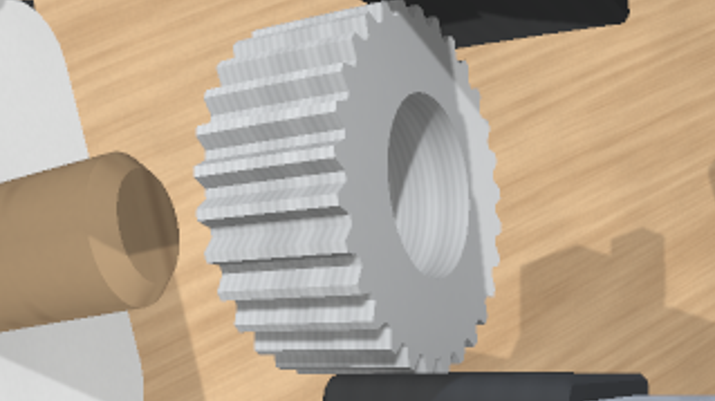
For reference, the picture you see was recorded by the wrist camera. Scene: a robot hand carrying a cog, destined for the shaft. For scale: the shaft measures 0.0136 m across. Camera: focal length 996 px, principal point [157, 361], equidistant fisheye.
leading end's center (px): [304, 198]
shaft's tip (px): [149, 225]
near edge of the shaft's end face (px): [119, 231]
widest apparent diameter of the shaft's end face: 117 px
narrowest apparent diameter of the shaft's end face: 59 px
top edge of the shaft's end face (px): [137, 167]
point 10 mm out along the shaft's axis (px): [256, 202]
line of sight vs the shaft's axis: 60°
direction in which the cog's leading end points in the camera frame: [-0.75, 0.00, 0.66]
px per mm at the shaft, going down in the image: 11.9
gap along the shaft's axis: 13.2 mm
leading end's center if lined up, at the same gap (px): [293, 195]
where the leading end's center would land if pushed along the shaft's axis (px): [162, 227]
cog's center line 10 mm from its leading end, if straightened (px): [423, 175]

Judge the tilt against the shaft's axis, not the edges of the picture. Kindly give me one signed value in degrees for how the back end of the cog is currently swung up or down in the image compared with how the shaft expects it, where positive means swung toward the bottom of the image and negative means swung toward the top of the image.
+4°

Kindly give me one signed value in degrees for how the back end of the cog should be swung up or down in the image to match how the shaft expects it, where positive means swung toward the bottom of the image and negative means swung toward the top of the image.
-4°

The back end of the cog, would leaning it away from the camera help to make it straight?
Yes

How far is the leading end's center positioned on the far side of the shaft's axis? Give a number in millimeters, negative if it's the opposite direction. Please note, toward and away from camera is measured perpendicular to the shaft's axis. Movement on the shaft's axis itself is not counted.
2.1

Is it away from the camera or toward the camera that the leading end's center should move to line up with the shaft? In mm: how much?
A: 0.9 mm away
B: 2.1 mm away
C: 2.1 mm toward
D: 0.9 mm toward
C
